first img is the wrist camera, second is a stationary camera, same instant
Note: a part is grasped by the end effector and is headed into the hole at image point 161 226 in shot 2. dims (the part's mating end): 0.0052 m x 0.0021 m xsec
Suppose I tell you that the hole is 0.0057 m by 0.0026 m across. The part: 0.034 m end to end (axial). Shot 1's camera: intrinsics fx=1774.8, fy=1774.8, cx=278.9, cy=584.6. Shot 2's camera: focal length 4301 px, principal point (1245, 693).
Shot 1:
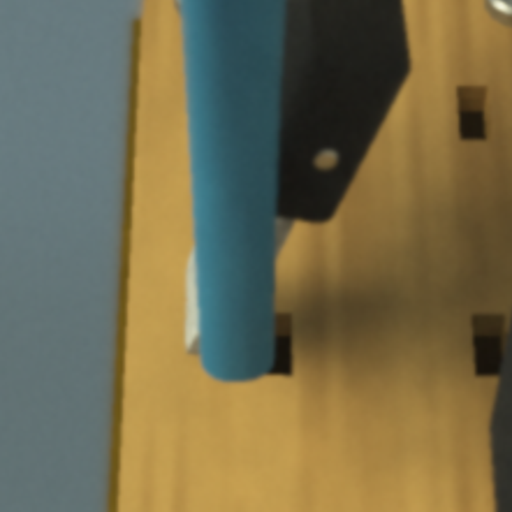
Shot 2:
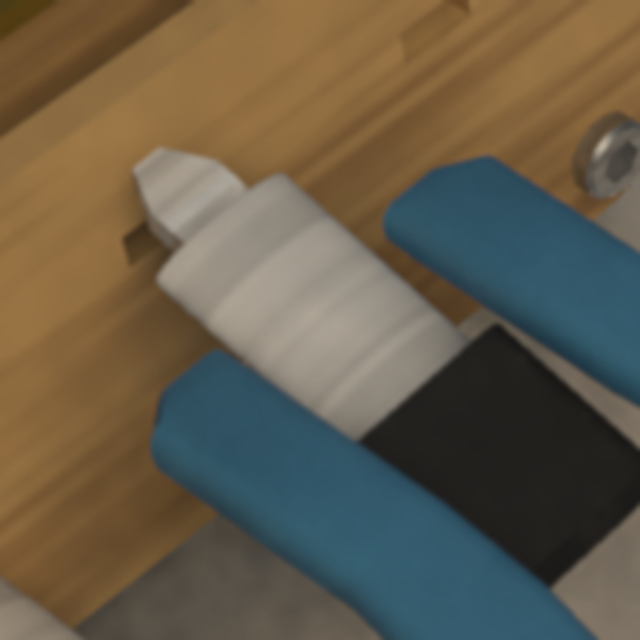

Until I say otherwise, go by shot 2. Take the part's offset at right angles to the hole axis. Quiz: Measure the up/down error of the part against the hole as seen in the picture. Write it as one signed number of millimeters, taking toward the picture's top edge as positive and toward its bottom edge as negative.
+3 mm

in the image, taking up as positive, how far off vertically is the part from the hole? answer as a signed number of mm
+3 mm

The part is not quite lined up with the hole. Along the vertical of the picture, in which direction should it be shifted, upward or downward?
Downward

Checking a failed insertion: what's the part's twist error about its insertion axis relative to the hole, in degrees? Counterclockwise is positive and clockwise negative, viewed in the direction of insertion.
3.3°

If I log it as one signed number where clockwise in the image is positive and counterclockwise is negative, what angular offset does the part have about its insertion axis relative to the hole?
-3.3°

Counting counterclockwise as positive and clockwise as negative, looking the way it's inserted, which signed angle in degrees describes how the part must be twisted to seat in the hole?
-3.3°

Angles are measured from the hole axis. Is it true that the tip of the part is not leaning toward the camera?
No

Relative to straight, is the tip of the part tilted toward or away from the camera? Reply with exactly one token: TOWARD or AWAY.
TOWARD

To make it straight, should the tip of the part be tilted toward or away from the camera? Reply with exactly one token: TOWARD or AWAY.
AWAY

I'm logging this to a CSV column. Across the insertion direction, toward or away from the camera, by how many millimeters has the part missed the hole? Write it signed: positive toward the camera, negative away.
6

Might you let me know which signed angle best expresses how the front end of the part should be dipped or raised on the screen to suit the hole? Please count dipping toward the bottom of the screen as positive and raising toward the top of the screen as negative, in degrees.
+7.1°
